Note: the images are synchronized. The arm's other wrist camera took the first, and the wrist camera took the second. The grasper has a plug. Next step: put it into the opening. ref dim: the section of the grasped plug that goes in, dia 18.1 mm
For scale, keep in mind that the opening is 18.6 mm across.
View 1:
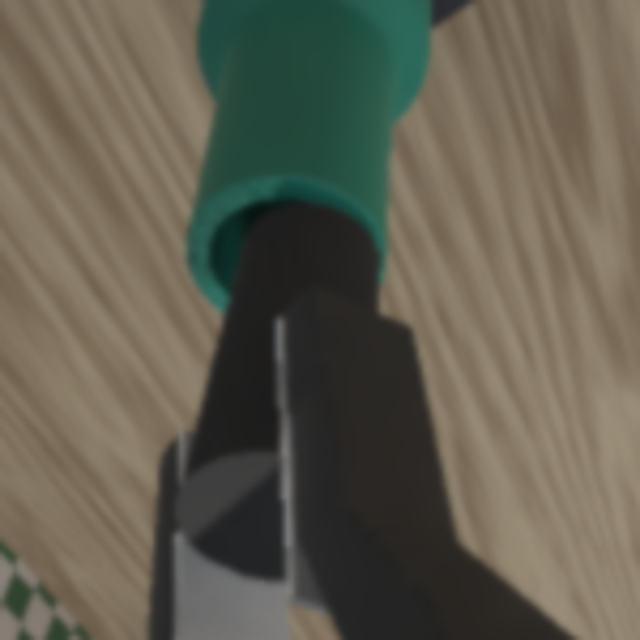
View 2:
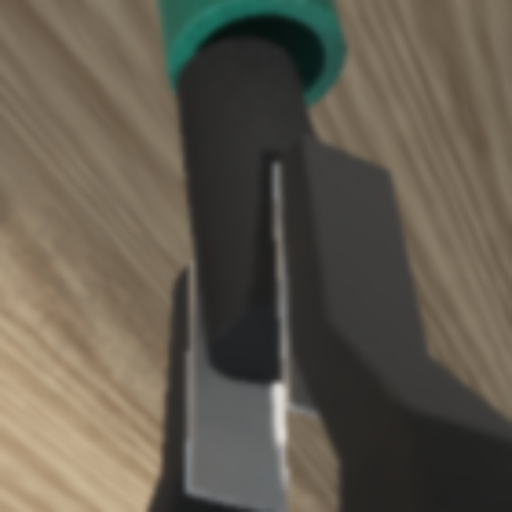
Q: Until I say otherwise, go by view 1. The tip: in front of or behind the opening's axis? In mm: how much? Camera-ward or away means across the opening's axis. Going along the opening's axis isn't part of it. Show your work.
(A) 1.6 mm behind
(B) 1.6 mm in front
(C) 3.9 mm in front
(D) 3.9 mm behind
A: View 1: tip at (310, 260), opening at (284, 261)
View 2: tip at (235, 83), opening at (257, 66)
Let g be the gap along the axis, d the offset away from view 1's camera, and s the offset to the right in view 1
s ≈ 3.0 mm
In view 1 it looks -0.5 mm out along the axis: 0.63 g + 0.78 d - 0.01 s = -0.5
In view 2 it looks 1.6 mm out along the axis: 0.71 g - 0.69 d - 0.15 s = 1.6
Solving: g = 1.3 mm, d = -1.6 mm
Final answer: B

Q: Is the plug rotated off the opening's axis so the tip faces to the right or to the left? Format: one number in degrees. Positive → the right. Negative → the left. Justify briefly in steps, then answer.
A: Tip at (310, 260)
30 mm back along its center line: (285, 442)
If it were straight, that would be at (290, 445)
The difference has a component of 6.0 px to the left
At about 9.83 px/mm, that's 6.0 / 9.83 = 0.6 mm
Its tail end leans asin(0.6 / 30) = 1° that way, so its tip points to the right
Final answer: 1

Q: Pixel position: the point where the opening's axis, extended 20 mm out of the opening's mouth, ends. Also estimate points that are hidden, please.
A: (269, 376)

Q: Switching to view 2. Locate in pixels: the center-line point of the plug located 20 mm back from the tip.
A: (260, 200)

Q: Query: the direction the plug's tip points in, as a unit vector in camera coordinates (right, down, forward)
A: [-0.16, -0.81, 0.56]

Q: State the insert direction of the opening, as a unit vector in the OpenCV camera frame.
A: [-0.14, -0.81, 0.57]

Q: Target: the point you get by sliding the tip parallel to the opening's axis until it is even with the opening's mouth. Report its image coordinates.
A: (234, 76)

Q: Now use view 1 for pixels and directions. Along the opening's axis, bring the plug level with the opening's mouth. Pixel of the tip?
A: (311, 253)
